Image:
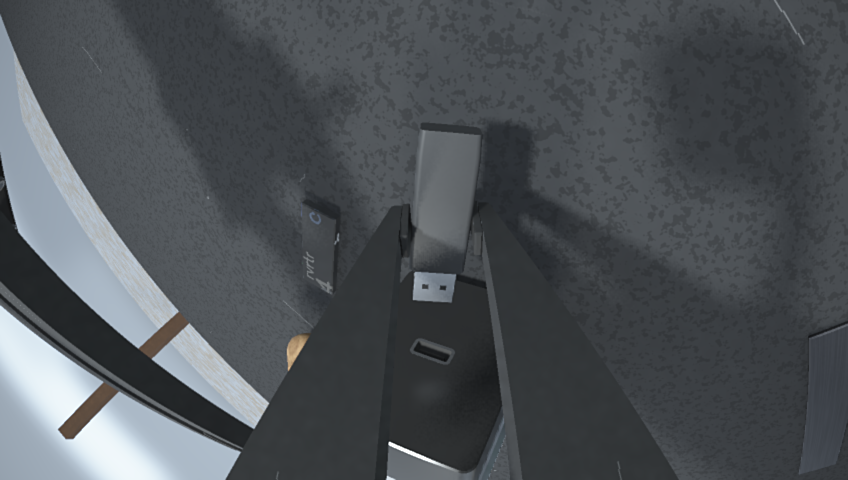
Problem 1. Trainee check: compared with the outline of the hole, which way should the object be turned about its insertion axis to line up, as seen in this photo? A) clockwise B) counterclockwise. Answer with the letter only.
A

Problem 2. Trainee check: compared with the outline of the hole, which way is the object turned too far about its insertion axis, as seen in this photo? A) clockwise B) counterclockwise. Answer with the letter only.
B

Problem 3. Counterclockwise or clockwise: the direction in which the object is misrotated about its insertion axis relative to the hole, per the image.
counterclockwise

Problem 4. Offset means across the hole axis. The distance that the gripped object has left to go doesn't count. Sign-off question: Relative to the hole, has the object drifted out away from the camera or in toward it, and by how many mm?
Out away from the camera, 3 mm

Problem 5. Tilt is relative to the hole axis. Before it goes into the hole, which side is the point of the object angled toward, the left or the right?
It's angled toward the left.

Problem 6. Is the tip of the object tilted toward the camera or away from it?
toward

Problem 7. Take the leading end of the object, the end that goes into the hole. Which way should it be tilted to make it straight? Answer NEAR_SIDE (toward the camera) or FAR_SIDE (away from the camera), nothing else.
FAR_SIDE

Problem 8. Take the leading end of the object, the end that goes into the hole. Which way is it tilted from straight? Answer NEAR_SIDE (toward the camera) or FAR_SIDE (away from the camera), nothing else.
NEAR_SIDE
